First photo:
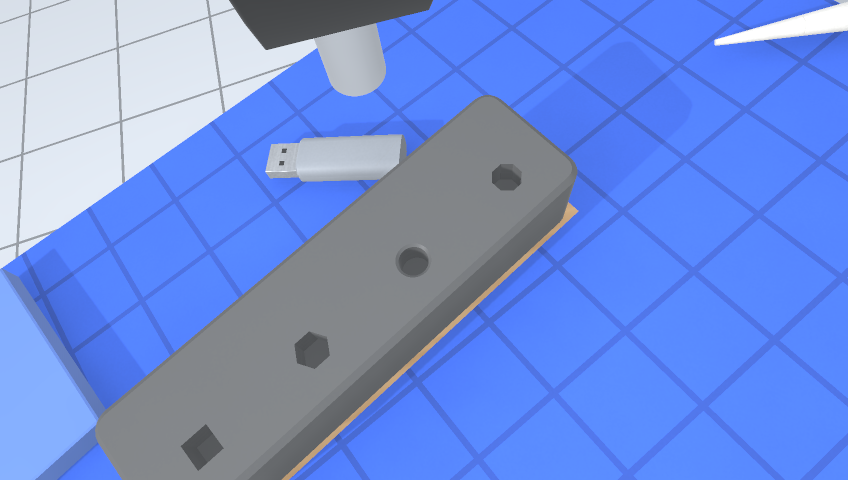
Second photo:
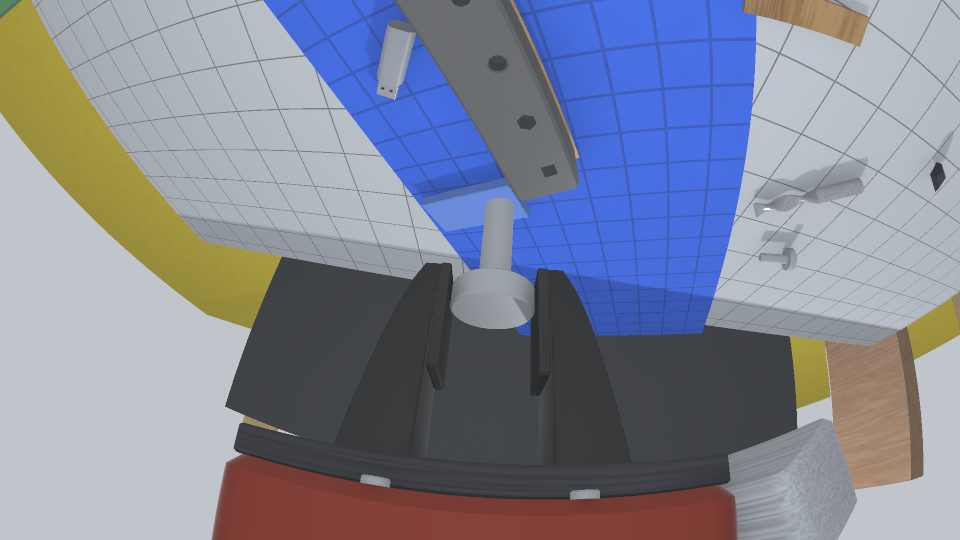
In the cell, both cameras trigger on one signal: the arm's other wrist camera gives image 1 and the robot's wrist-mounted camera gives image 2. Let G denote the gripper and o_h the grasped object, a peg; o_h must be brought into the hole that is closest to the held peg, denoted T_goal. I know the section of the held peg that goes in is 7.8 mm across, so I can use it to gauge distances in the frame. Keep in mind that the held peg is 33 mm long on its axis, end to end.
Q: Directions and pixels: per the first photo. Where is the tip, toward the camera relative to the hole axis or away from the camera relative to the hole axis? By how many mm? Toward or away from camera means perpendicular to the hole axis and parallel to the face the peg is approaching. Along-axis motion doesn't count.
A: 3.9 mm toward
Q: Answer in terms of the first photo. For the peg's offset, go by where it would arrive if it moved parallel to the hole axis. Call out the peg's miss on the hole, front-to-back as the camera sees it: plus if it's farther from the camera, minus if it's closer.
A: -3.9 mm
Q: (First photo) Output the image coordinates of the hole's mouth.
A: (413, 260)
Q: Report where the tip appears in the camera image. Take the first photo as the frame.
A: (358, 76)
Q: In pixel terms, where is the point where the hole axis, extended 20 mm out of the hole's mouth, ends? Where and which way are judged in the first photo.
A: (404, 232)
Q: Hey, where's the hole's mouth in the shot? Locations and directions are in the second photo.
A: (497, 64)
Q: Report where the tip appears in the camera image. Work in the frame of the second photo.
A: (500, 204)
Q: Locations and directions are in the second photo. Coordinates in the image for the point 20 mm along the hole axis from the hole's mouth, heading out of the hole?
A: (495, 85)
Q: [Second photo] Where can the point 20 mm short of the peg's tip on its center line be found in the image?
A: (495, 264)
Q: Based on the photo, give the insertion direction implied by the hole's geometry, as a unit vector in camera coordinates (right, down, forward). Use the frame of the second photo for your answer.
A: [0.07, -0.84, 0.54]
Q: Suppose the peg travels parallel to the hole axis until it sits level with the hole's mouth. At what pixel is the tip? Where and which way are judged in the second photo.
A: (506, 64)
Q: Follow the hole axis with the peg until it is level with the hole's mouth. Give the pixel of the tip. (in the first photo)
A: (417, 273)
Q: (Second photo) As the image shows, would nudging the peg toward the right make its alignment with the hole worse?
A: Yes
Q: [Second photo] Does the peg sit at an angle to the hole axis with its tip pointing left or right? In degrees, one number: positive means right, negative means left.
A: 1.0
